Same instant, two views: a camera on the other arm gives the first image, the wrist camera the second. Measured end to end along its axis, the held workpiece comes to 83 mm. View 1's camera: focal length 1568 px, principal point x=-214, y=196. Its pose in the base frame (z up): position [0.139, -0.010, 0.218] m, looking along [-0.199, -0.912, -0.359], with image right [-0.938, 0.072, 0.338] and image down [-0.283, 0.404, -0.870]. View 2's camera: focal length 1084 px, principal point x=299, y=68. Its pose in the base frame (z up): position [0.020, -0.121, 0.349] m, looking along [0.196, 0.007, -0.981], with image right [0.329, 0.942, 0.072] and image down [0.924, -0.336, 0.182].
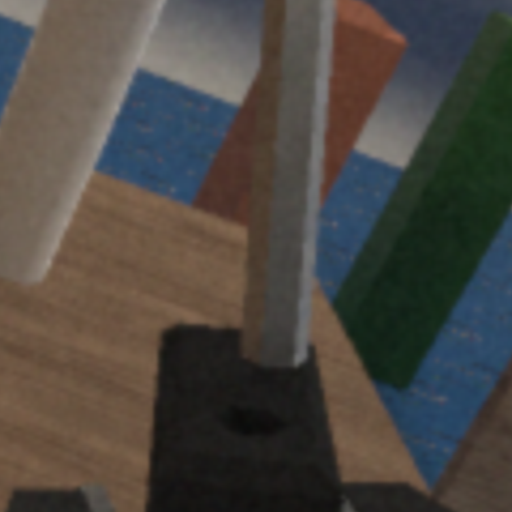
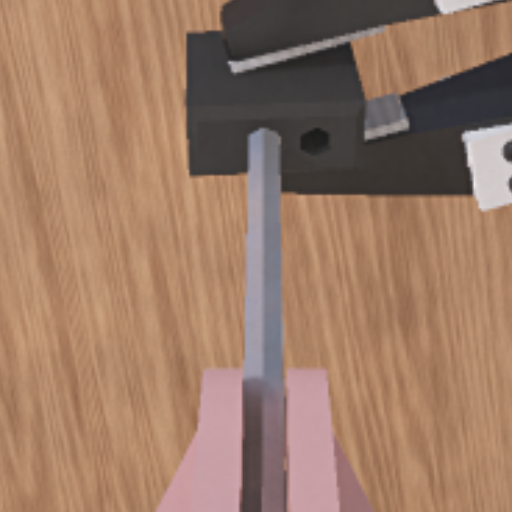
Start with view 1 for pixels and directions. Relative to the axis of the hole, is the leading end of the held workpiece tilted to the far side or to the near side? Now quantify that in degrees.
3° to the near side

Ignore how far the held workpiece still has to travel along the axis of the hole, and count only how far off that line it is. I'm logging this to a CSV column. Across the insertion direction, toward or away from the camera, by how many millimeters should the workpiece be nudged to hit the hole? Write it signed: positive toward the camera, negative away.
9.3

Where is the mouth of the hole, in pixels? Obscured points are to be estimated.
x=250, y=421

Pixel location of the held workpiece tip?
x=273, y=360

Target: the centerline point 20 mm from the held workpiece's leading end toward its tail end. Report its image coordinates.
x=289, y=143

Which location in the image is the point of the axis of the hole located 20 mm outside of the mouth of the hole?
x=274, y=199

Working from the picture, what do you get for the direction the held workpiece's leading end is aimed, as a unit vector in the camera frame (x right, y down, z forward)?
[0.01, 0.97, 0.25]

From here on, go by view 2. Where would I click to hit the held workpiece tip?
x=264, y=140

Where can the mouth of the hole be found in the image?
x=316, y=142

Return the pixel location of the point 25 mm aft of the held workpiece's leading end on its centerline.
x=264, y=236

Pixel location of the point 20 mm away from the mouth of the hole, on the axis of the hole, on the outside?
x=328, y=213

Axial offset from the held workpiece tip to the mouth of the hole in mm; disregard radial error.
1.9 mm

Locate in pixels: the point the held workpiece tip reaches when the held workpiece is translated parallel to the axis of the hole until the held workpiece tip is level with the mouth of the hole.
x=263, y=133

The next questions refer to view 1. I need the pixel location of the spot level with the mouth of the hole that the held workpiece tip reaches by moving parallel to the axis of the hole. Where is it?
x=271, y=379

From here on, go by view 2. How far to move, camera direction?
3.3 mm away from the camera.

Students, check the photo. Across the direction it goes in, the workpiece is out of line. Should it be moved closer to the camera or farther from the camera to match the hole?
Farther
